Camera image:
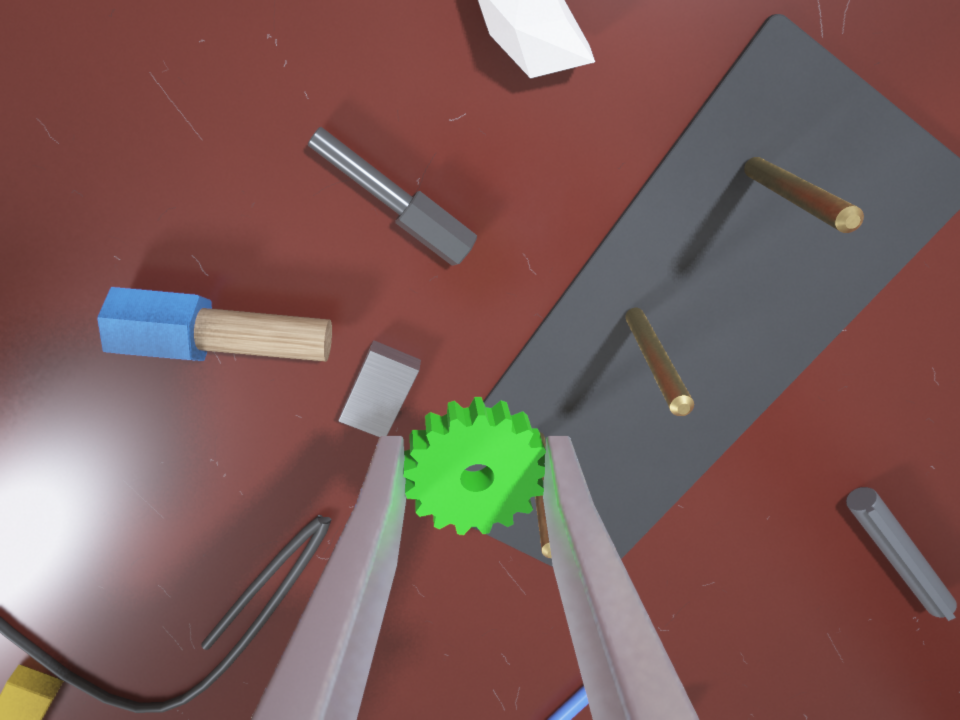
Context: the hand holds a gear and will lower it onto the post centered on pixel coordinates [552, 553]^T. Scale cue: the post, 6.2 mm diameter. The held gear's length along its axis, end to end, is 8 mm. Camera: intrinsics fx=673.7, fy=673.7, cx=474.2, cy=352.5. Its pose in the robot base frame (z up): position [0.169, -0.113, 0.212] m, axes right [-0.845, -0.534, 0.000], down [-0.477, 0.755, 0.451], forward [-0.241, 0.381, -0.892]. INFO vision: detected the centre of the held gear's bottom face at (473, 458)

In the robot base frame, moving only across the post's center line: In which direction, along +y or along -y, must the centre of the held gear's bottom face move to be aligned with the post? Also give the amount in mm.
+y, 20.2 mm
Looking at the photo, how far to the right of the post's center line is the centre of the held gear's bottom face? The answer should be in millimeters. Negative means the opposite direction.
-19.2
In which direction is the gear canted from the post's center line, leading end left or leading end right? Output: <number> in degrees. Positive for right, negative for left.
-5.9
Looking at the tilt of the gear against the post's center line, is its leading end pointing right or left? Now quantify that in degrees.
left, 5.9°
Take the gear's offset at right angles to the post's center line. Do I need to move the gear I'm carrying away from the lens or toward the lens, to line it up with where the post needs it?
I need to move it away from the lens.
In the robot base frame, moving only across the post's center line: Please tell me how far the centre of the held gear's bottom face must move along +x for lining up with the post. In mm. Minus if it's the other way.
-39.9
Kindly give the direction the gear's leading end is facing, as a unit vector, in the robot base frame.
[0.09, 0.06, -0.99]
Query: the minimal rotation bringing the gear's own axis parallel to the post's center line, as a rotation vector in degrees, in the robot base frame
[-3, 5, 0]
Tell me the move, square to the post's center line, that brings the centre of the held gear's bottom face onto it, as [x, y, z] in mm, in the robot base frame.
[-39.9, 20.2, 0.0]
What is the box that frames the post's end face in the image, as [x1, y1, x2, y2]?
[547, 549, 558, 558]
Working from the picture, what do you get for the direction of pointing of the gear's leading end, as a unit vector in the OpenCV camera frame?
[-0.10, -0.45, 0.89]
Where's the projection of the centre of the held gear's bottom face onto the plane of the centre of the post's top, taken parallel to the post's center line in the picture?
(473, 443)
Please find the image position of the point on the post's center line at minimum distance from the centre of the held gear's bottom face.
(555, 570)
